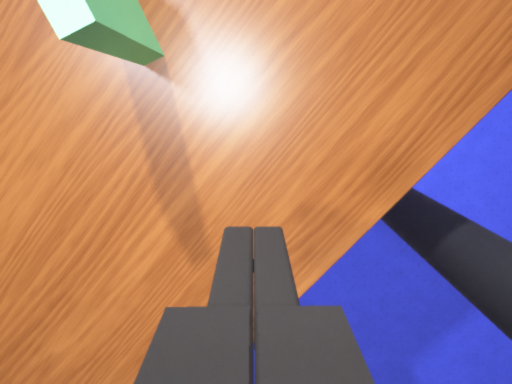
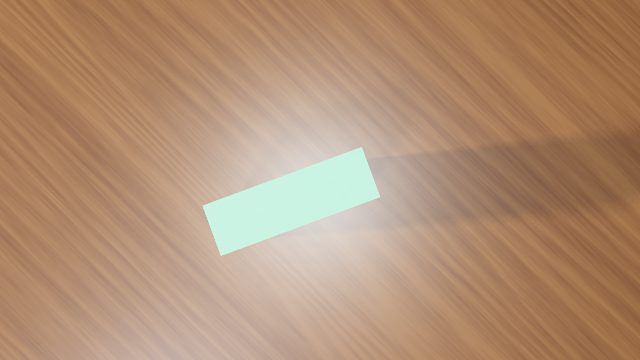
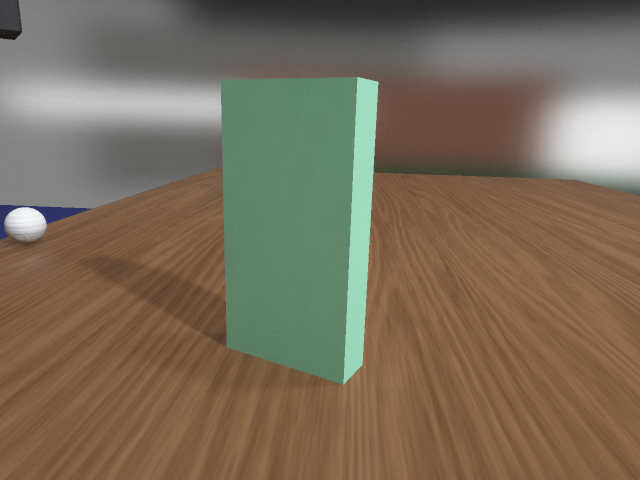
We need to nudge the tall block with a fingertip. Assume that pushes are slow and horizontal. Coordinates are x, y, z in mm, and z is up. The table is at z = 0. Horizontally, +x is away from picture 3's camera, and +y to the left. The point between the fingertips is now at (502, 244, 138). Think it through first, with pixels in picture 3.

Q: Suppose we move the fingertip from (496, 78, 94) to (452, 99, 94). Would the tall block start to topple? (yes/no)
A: Center of mass: (294, 228)
Path: (337, 140) to (287, 143)
The push is 94 mm up, and the edge of the base is 10 mm past the center of mass.
Tipping takes table friction over about 0.1, and most tables have more.
Answer: yes
